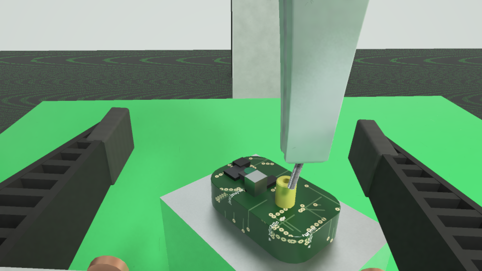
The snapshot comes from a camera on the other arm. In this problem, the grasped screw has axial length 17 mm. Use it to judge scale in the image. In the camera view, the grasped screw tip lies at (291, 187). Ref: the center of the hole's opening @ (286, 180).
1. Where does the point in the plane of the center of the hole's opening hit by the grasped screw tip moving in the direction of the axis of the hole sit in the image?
(290, 193)
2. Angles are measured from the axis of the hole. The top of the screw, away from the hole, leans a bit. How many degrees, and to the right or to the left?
12° to the right
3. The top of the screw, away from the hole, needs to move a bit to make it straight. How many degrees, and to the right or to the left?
12° to the left
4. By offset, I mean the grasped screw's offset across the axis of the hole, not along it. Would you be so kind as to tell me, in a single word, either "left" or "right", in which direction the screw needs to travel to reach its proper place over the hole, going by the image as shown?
left
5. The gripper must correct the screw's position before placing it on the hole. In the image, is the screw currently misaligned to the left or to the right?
To the right
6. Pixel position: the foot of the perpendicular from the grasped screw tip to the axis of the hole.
(287, 174)
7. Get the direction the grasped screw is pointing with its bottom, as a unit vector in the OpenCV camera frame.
[-0.21, 0.86, 0.46]
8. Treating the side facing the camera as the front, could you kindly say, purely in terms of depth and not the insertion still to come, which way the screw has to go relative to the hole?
Toward the back
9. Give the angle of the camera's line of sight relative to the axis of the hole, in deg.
55
